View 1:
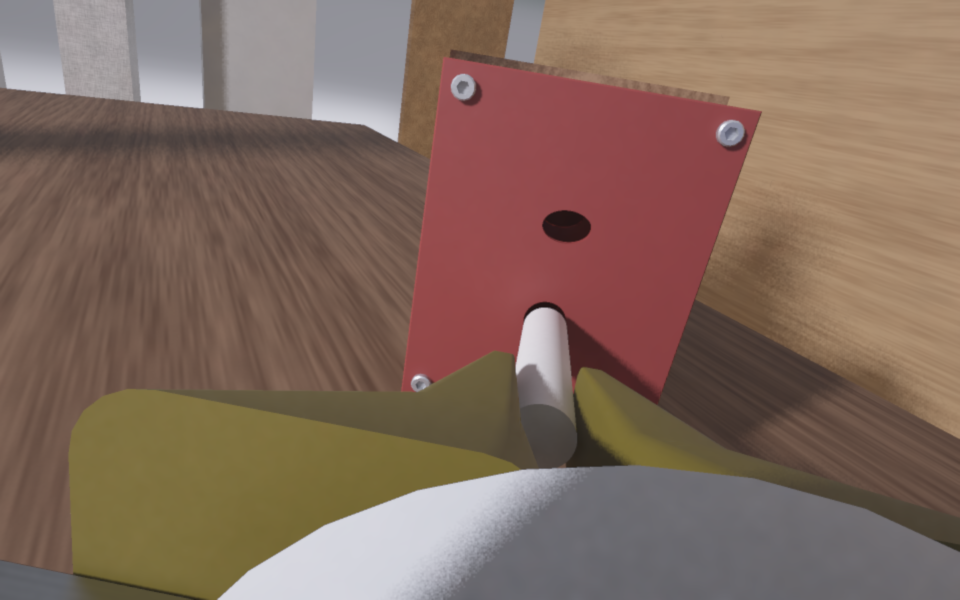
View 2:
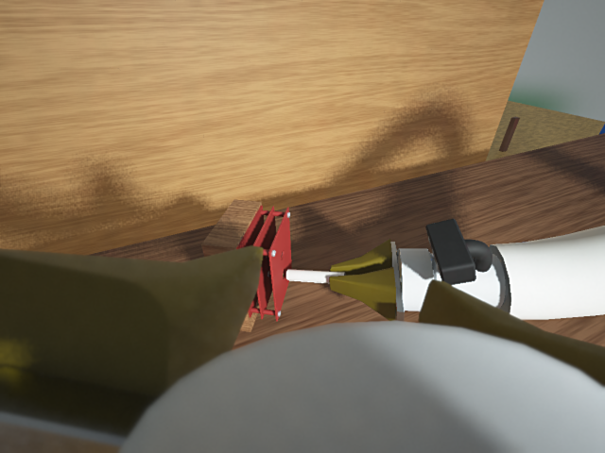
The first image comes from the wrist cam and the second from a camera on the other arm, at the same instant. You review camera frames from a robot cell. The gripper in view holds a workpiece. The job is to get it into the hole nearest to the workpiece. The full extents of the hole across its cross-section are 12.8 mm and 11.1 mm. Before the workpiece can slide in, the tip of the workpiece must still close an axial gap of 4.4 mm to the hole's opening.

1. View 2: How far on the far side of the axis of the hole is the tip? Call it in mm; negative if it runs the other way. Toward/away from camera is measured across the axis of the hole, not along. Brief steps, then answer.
View 2: tip at (288, 274), hole at (283, 273)
View 1: tip at (544, 328), hole at (544, 321)
Let g be the gap along the axis, d the offset away from view 2's camera, and s the offset downward in view 2
s ≈ 0.1 mm
In view 2 it looks 4.4 mm out along the axis: 0.98 g + 0.2 d = 4.4
In view 1 it looks 1.9 mm out along the axis: 0.43 g + 0.8 d + 0.43 s = 1.9
Solving: g = 4.5 mm, d = -0.1 mm
Answer: -0.1

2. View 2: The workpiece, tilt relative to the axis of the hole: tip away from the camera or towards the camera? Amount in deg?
10 deg away
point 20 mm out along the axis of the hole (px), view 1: (547, 358)
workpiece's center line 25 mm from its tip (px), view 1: (543, 362)
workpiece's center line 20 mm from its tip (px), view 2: (306, 275)
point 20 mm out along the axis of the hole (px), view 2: (303, 276)
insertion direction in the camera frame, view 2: [-0.98, -0.09, 0.15]
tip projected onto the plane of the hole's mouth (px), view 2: (283, 274)
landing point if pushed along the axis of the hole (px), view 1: (544, 321)

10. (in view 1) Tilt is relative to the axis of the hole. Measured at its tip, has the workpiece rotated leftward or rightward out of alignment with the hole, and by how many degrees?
Rightward, 2°
